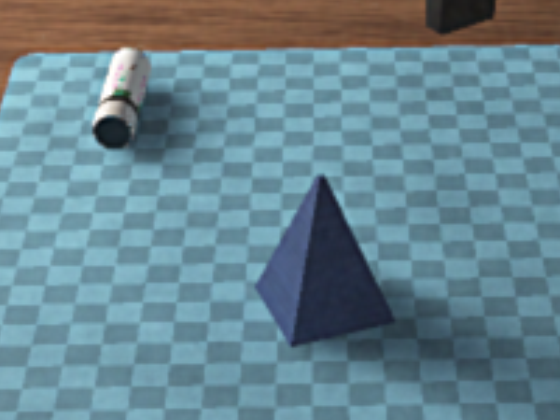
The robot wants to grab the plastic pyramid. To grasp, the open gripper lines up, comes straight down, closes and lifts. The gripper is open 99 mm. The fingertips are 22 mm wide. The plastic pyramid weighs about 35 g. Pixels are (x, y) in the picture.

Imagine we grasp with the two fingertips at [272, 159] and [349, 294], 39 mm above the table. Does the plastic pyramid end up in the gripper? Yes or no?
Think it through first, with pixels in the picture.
Way in: clear.
The fingers overlap it by 19 mm from their tips.
Width at the pads: 15 mm
Once gripped, the pads press on it about 20° from head-on.
Weight: about 35 g
Center of mass: [323, 271], 1 mm horizontally from the middle of where it's gripped
The pads can hold that.
Answer: Yes
